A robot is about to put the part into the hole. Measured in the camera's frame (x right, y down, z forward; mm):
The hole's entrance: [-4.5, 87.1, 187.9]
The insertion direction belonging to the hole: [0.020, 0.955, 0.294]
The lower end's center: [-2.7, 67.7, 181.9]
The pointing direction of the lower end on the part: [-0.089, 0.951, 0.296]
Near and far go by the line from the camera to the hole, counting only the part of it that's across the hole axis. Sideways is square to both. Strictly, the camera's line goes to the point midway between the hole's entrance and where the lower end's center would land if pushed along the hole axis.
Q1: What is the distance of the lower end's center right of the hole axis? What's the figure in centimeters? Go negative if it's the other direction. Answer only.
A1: 0.2

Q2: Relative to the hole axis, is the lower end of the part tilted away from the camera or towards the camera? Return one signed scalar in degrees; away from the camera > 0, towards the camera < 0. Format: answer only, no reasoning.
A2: 0.4

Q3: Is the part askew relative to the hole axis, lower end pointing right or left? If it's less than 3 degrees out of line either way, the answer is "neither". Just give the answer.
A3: Left
